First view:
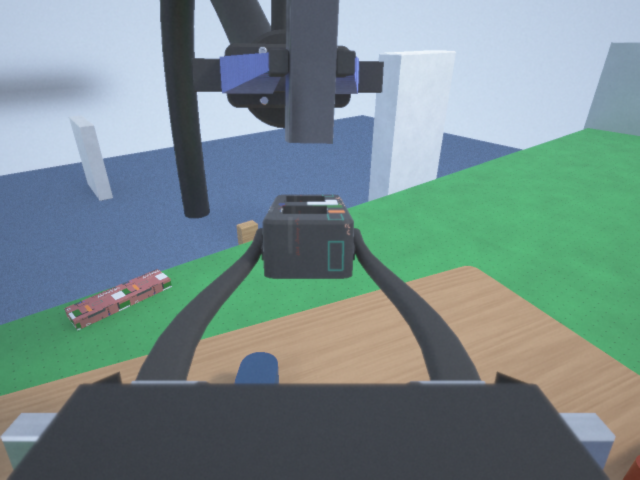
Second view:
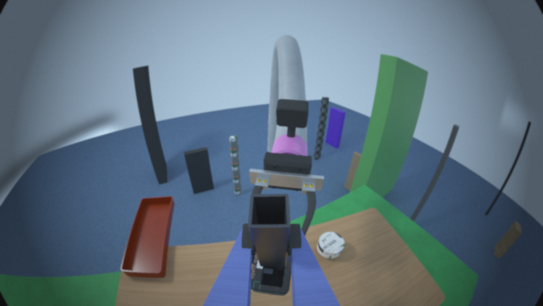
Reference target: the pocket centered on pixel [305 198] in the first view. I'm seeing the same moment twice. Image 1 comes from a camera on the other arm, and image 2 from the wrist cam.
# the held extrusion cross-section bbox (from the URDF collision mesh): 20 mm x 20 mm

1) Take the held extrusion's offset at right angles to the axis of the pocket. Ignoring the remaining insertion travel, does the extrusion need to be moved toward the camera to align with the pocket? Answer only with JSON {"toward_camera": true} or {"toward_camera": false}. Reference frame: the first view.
{"toward_camera": false}
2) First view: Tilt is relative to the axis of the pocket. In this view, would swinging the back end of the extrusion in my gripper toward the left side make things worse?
No
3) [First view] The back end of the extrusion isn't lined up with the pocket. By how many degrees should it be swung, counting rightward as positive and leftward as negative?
-2°
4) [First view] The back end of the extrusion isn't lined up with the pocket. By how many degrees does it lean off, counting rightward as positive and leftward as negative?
+2°
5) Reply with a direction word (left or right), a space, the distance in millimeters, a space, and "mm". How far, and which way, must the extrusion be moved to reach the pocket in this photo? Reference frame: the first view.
left 1.5 mm
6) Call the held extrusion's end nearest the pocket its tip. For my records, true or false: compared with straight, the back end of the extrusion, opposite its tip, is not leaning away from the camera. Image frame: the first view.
True
